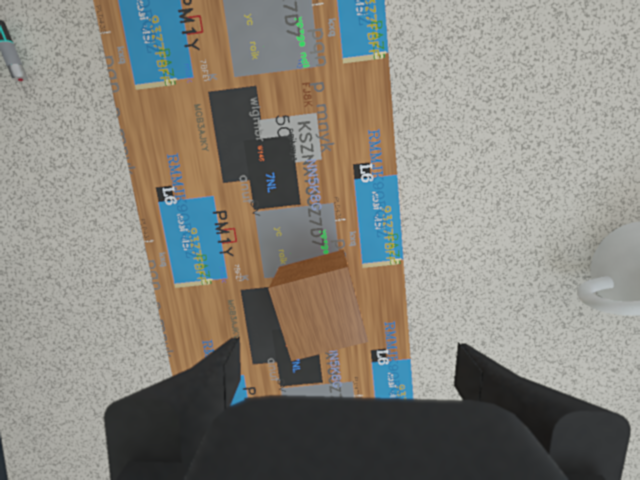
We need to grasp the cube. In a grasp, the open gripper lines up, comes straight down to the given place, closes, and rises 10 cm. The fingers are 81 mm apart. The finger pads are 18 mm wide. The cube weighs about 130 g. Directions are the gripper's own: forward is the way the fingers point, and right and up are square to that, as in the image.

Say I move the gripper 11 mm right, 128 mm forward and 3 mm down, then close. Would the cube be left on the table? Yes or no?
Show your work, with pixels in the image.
Open fingertips: (296, 273) and (407, 275)
Their height above the table: 57 mm
Way in: a finger hits the cube at (296, 280).
Answer: Yes
